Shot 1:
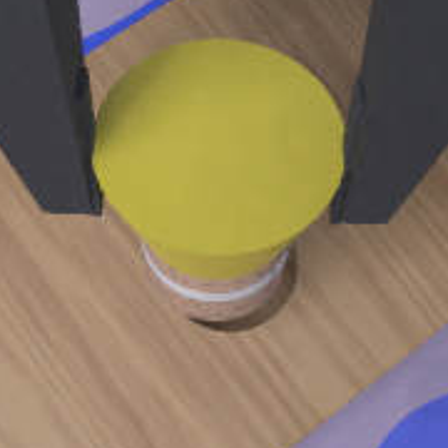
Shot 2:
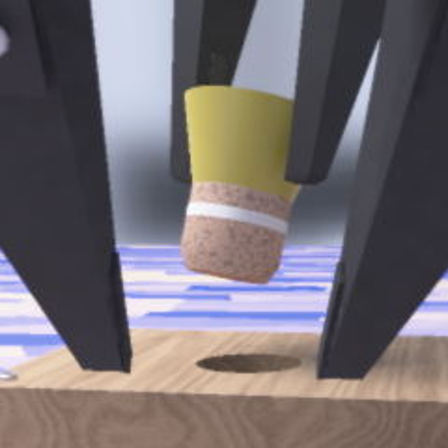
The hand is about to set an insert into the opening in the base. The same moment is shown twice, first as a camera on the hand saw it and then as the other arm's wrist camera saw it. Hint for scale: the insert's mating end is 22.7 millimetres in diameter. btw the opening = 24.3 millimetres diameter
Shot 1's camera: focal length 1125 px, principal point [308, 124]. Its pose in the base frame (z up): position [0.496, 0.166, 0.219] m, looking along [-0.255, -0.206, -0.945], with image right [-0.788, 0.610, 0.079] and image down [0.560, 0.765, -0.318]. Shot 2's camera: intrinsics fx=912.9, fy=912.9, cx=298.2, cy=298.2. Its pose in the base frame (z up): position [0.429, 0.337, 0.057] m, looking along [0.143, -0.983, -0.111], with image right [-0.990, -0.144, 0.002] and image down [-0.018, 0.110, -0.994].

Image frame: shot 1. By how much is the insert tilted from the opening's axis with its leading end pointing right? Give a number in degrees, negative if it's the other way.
-0.6
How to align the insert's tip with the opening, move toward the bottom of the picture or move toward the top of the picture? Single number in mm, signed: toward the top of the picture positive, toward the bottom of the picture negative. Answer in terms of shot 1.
4
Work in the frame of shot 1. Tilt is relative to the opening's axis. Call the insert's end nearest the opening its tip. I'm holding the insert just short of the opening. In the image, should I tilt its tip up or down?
Up
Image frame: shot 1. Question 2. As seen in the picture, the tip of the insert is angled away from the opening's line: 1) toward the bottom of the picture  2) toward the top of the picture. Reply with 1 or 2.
1
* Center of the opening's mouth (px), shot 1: [230, 264]
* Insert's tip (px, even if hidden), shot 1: [215, 265]
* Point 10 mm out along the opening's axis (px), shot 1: [231, 252]
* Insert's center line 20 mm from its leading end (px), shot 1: [217, 206]
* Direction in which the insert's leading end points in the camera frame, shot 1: [-0.09, 0.54, 0.84]
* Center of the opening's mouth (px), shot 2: [249, 362]
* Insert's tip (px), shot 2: [226, 276]
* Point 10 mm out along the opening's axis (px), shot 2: [248, 319]
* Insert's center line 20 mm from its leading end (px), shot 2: [243, 190]
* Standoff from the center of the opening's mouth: 20 mm
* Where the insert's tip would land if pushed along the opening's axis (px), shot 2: [227, 363]
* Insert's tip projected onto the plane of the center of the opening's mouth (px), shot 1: [215, 287]
